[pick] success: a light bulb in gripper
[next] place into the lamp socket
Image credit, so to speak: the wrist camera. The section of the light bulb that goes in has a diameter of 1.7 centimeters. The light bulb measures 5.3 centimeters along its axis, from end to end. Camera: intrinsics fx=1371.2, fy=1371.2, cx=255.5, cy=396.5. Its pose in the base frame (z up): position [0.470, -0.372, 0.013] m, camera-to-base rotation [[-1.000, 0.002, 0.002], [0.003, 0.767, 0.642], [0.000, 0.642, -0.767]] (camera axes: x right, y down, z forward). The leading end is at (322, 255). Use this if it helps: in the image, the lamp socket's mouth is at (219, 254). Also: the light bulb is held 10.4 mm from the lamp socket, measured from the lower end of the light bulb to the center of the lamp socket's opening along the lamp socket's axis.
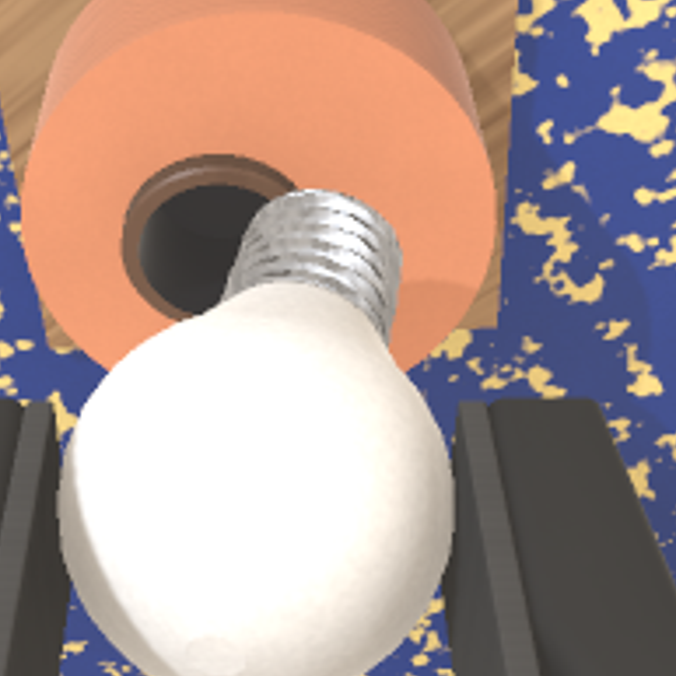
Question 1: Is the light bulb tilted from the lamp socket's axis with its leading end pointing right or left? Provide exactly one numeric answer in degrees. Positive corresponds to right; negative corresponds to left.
11
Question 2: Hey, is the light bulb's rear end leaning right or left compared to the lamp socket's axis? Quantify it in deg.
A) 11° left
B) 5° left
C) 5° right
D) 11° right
A
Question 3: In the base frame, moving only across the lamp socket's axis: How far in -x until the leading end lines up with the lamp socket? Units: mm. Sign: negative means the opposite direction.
-11.0
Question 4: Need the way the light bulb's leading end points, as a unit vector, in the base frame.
[-0.19, -0.01, -0.98]
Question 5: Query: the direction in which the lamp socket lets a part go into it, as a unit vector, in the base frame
[0.00, 0.00, -1.00]
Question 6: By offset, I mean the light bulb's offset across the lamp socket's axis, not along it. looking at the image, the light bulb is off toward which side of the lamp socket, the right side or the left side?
the right side
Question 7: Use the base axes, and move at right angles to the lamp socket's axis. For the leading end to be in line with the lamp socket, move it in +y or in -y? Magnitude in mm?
6.9 mm +y
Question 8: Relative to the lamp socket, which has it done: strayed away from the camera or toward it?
toward
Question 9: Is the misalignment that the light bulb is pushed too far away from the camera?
No
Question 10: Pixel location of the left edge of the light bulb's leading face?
(249, 248)
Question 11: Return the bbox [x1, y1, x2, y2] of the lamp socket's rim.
[138, 184, 299, 318]
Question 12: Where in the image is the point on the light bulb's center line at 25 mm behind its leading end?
(280, 412)
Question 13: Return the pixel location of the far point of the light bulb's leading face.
(321, 315)
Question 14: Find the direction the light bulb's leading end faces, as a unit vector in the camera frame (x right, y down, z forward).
[0.19, -0.64, 0.75]
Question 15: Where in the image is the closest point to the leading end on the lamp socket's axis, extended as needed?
(217, 309)
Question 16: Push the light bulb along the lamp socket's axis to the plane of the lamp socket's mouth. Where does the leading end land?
(319, 201)
